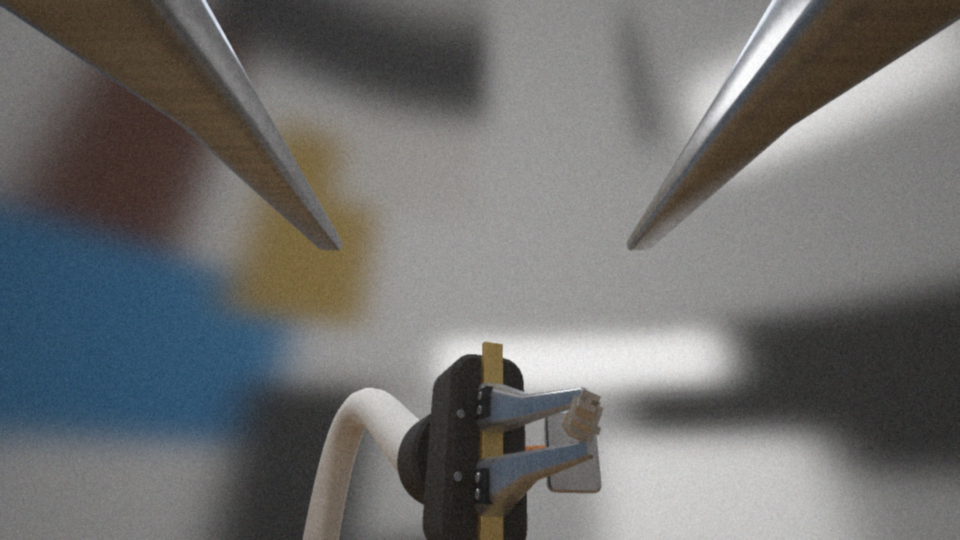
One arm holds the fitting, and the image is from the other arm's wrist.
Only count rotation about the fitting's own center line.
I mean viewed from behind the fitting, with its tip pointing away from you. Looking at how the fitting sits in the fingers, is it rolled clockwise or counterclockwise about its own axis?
counterclockwise
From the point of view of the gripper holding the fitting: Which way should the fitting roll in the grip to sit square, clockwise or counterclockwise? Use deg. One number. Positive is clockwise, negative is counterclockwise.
25
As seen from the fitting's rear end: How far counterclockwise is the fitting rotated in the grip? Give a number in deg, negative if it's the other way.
25
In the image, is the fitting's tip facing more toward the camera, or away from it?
toward
